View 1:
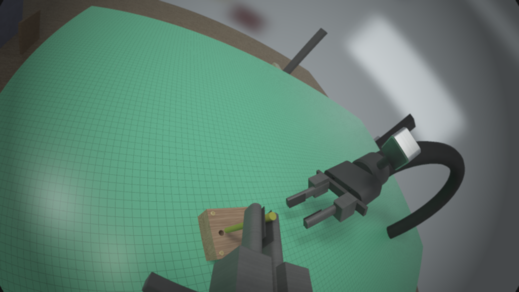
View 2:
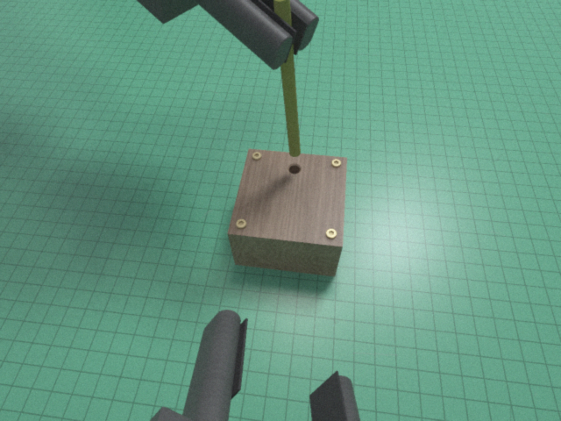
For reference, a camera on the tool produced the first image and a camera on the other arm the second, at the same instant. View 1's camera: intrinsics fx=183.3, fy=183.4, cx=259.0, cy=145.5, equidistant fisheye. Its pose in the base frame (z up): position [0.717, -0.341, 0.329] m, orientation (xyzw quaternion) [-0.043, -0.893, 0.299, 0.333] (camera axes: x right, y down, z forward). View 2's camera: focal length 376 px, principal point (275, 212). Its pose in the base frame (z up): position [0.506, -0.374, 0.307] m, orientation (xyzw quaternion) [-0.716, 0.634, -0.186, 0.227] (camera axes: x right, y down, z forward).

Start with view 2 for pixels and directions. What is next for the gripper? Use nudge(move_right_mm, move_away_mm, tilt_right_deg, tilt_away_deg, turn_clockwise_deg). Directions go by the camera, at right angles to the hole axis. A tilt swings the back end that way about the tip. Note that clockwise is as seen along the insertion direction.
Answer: nudge(-0.1, 0.0, 5, -3, 0)

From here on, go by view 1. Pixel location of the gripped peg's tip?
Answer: (226, 230)

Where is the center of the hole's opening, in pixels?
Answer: (221, 232)

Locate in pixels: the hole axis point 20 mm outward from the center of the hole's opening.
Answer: (230, 228)

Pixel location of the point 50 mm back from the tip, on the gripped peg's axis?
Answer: (254, 222)

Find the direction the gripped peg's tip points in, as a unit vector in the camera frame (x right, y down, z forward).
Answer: [-0.55, 0.49, 0.67]

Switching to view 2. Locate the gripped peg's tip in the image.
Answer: (295, 153)

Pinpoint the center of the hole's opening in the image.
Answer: (294, 168)

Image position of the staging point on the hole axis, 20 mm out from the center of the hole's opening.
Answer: (295, 140)

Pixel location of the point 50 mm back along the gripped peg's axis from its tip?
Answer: (286, 56)

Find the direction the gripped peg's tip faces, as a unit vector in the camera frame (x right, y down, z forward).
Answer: [0.10, 0.61, 0.79]

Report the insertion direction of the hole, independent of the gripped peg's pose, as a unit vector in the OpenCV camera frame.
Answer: [0.02, 0.56, 0.83]

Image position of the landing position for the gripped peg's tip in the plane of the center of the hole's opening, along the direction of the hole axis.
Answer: (294, 168)

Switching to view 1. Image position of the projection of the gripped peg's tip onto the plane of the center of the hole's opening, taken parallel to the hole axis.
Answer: (221, 232)
